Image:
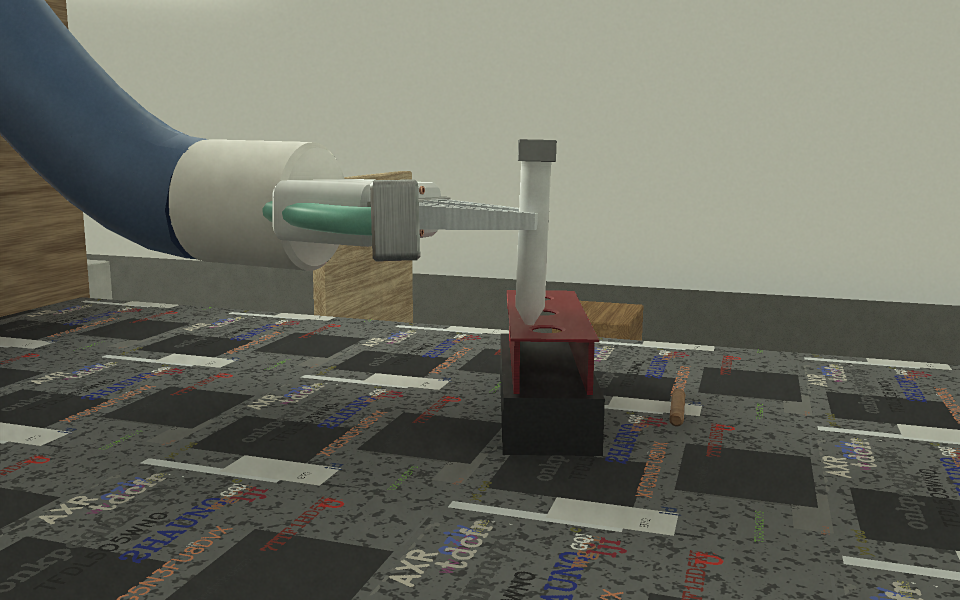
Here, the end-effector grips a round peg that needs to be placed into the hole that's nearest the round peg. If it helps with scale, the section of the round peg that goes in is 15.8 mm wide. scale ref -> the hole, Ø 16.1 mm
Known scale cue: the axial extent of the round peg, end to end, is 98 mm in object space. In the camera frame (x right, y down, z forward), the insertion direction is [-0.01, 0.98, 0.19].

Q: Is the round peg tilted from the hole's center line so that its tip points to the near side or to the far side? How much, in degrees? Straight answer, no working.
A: 2 degrees to the near side
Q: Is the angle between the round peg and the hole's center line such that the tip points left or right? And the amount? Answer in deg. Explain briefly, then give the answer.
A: Tip at (529, 324)
50 mm back along its center line: (533, 231)
If it were straight, that would be at (531, 231)
The difference has a component of 2.2 px right
At about 1.89 px/mm, that's 2.2 / 1.89 = 1.2 mm
Its back end leans asin(1.2 / 50) = 1° that way, so its tip points left
Answer: 1 degree left
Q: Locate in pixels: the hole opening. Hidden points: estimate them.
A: (547, 328)
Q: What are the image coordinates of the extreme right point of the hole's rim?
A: (562, 329)
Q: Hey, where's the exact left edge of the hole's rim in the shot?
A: (532, 328)
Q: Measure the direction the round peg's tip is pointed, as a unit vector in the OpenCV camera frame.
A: [-0.03, 0.99, 0.16]
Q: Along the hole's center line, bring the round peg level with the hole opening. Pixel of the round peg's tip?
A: (529, 327)
